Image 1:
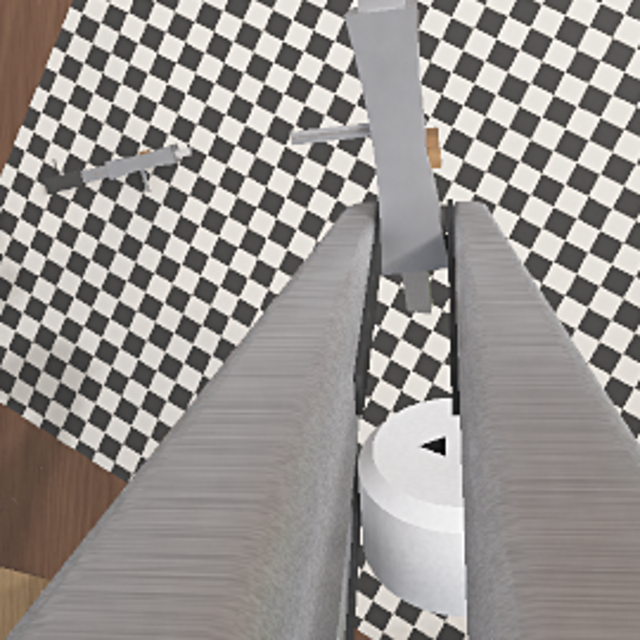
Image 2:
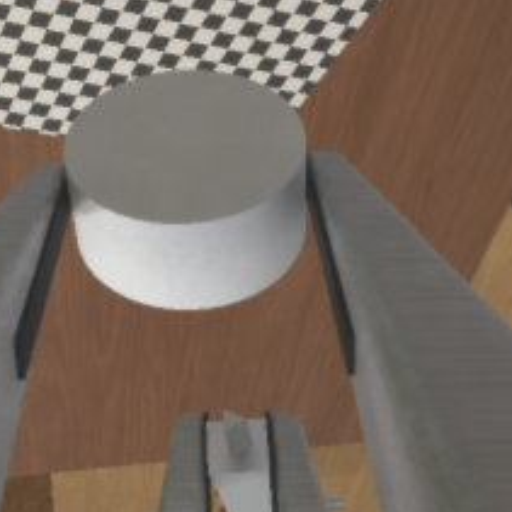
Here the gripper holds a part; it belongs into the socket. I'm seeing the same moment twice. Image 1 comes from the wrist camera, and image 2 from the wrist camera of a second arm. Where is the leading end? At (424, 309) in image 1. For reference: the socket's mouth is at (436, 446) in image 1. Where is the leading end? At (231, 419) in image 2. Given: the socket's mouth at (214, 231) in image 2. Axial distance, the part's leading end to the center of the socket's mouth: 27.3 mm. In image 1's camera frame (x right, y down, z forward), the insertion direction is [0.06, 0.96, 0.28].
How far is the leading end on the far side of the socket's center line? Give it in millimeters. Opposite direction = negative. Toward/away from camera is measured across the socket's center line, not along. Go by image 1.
-8.8
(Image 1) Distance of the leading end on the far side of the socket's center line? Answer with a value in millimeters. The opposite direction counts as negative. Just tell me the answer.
-8.8
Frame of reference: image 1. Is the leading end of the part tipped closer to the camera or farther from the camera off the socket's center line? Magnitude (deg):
5° closer
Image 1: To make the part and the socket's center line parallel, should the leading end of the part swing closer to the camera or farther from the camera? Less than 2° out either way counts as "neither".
Farther
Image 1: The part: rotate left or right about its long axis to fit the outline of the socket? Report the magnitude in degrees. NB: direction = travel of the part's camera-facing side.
Unclear from this view: somewhere between 23° left and 5° right. A closer look or another angle would help.
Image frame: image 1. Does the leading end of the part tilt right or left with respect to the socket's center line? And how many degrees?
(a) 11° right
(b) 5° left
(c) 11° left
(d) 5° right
d
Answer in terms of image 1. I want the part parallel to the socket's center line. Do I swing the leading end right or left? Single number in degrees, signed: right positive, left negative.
-5
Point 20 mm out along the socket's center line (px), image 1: (431, 324)
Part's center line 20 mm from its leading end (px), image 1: (403, 162)
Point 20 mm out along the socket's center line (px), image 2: (221, 334)
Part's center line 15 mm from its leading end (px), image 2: (244, 474)
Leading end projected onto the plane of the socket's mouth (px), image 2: (222, 281)
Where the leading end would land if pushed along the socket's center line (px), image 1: (431, 486)
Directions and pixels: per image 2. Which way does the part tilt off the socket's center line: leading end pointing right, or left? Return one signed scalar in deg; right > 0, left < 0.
-5
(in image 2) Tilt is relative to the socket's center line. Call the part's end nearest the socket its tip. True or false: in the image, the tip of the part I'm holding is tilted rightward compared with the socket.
False
